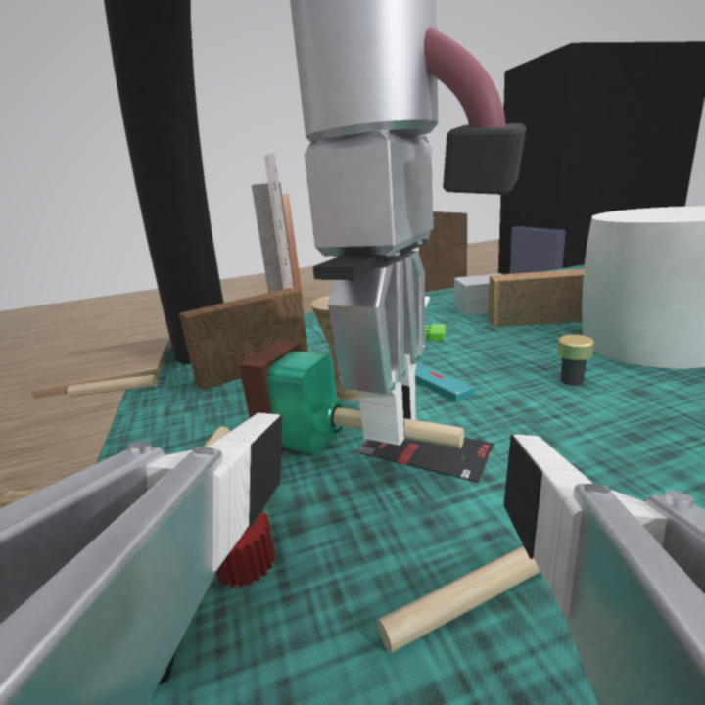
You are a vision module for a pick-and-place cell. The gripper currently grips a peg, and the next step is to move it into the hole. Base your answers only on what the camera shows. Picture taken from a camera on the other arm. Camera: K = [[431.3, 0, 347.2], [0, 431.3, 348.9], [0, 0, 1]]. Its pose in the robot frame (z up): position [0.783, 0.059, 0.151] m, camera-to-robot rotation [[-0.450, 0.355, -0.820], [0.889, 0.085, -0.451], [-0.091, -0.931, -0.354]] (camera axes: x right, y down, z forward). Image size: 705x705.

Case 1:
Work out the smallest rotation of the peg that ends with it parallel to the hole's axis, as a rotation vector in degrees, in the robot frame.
[0, 0, 0]

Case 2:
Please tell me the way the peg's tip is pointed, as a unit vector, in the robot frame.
[0.00, -1.00, 0.00]

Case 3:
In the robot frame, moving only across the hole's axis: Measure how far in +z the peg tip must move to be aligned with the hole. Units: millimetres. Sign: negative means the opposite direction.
0.0

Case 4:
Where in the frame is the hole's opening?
[337, 416]

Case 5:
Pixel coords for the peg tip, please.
[337, 416]

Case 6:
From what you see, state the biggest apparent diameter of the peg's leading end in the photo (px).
18 px

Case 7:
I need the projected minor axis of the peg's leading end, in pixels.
8 px

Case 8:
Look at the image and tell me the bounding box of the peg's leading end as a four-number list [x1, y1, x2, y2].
[333, 407, 341, 425]

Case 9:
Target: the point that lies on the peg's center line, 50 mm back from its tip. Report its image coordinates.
[413, 429]

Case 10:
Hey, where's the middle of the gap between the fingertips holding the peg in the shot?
[390, 429]

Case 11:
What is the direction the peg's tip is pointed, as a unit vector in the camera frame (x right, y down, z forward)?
[-0.89, -0.08, 0.45]

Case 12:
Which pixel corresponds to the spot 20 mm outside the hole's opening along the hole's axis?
[366, 421]

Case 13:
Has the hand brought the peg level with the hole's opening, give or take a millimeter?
yes

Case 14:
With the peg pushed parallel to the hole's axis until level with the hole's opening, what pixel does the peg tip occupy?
[337, 416]

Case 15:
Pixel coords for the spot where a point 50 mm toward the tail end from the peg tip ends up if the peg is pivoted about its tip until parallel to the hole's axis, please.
[413, 429]
